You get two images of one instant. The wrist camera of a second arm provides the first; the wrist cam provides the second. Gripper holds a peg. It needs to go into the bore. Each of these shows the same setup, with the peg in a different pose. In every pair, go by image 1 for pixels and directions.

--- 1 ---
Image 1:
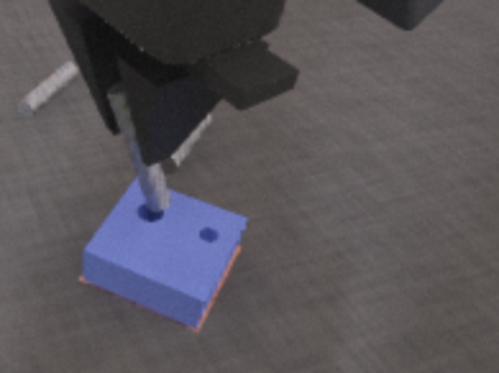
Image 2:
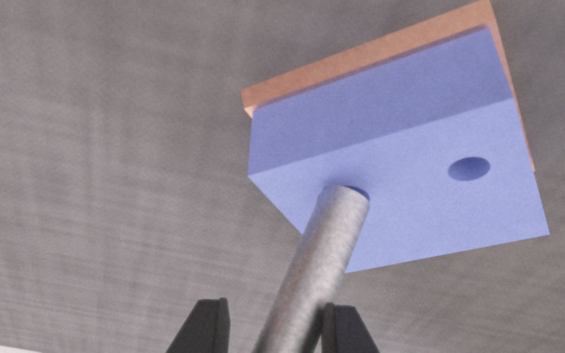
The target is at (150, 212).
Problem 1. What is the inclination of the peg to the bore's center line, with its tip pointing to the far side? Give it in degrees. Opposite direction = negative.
-8
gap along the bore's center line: 2 mm

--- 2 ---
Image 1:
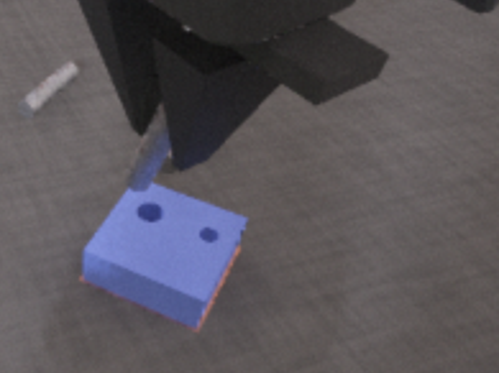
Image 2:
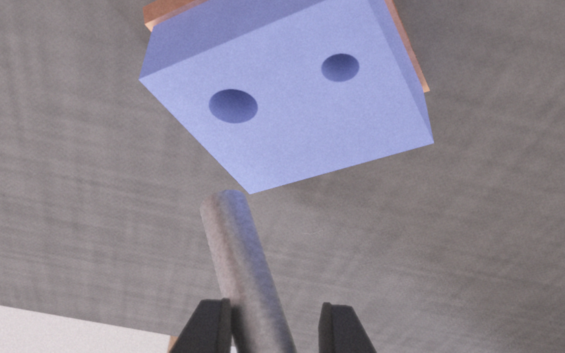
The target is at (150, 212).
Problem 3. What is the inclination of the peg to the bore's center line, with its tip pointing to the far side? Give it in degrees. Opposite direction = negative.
14
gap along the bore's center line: 19 mm

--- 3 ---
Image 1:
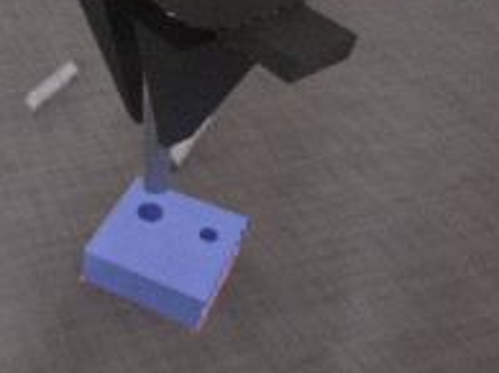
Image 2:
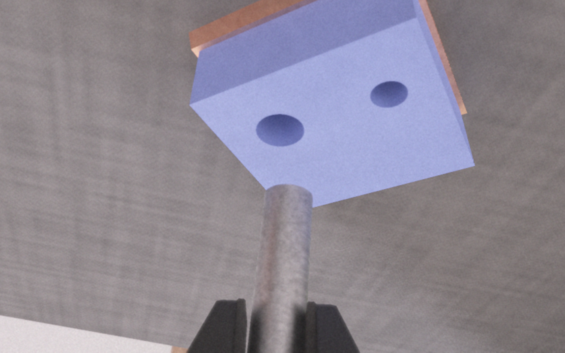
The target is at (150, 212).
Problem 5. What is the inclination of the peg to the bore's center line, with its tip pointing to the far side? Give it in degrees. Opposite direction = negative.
1
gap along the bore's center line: 16 mm

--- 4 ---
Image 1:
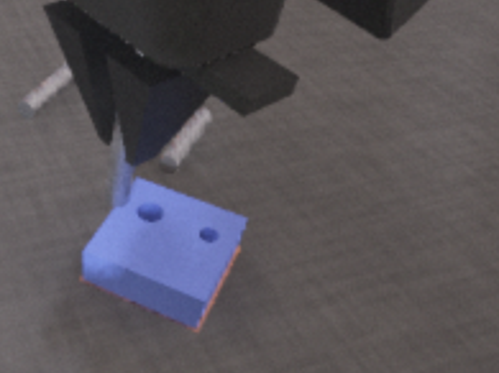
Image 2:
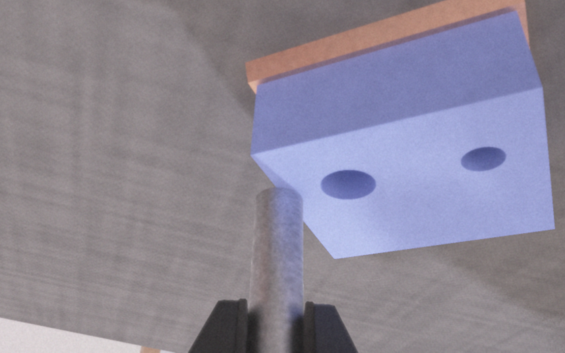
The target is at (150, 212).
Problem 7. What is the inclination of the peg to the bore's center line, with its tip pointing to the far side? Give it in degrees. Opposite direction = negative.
-1
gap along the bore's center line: 0 mm

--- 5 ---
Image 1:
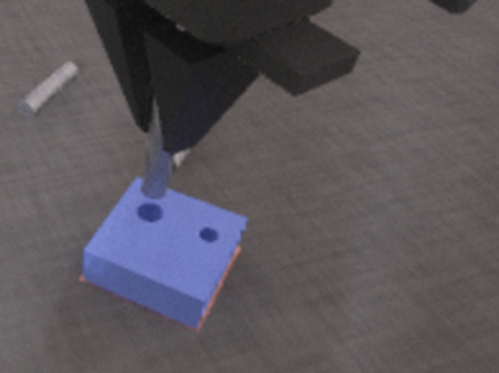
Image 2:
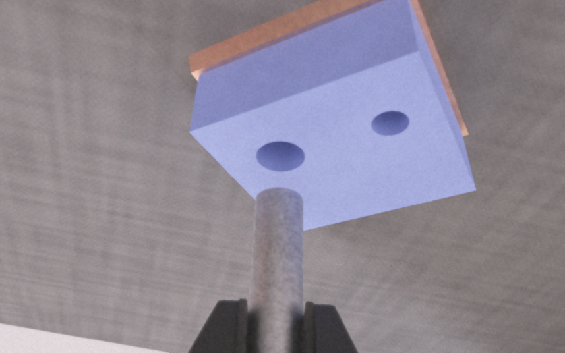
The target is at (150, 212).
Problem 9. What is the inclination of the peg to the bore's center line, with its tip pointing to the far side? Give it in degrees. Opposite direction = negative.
0
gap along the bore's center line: 11 mm

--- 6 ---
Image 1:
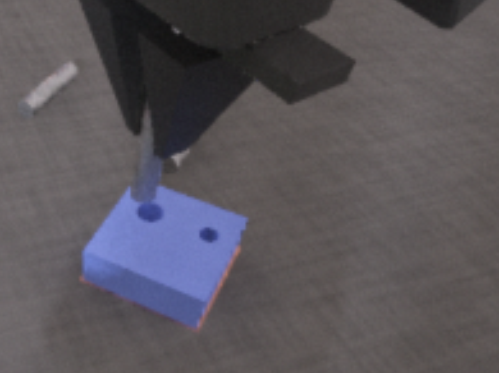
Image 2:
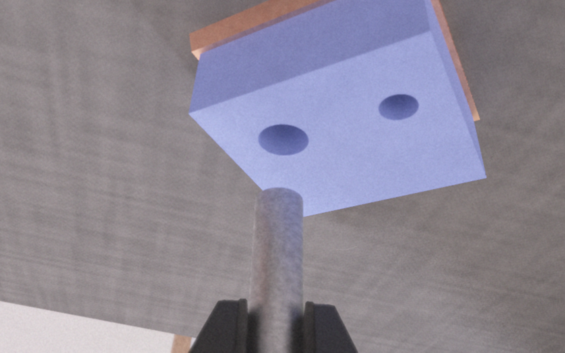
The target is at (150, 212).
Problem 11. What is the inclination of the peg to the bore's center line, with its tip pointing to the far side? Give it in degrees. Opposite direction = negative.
-1
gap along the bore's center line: 12 mm
